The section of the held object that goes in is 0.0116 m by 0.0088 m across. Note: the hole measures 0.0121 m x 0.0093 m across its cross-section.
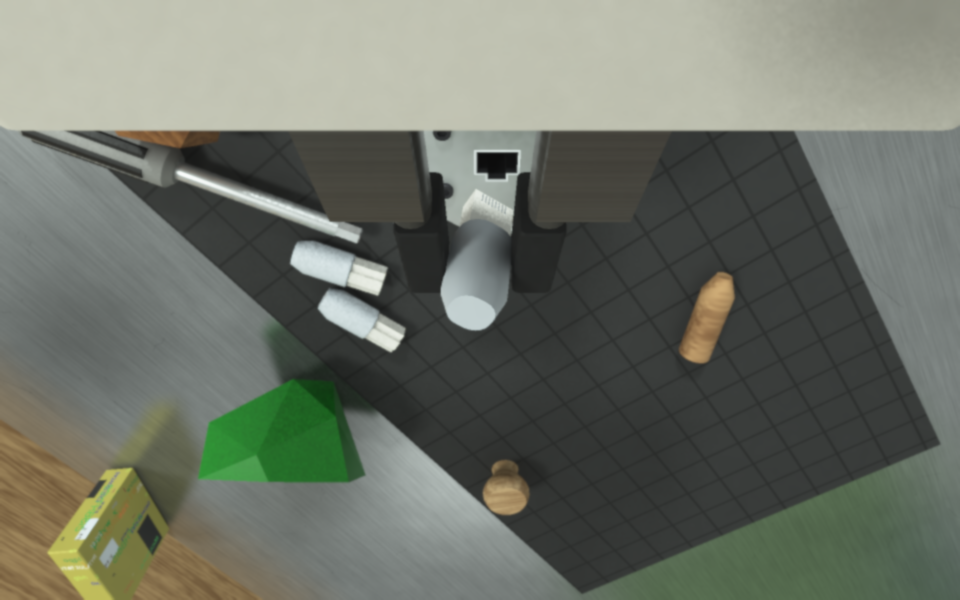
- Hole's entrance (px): (497, 162)
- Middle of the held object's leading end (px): (488, 207)
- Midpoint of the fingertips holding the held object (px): (480, 265)
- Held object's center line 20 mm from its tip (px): (480, 254)
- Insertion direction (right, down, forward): [0.00, -0.72, 0.70]
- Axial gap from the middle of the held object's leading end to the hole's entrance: 20.9 mm
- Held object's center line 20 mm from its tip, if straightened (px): (489, 257)
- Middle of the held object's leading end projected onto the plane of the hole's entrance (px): (487, 164)
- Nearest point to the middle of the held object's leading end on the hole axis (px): (498, 206)
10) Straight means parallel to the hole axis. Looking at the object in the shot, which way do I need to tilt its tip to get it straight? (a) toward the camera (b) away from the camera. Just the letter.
a
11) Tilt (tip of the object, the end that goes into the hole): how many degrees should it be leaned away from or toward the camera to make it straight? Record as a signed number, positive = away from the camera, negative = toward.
-3°
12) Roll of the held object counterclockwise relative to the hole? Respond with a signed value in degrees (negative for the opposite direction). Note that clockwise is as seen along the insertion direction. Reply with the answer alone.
-31
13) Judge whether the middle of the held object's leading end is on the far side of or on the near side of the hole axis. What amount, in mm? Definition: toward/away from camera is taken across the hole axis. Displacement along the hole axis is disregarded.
0.5 mm to the far side
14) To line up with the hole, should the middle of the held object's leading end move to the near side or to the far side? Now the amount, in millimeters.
0.5 mm to the near side
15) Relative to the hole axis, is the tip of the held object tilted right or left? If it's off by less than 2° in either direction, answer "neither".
Right
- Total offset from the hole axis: 2.8 mm
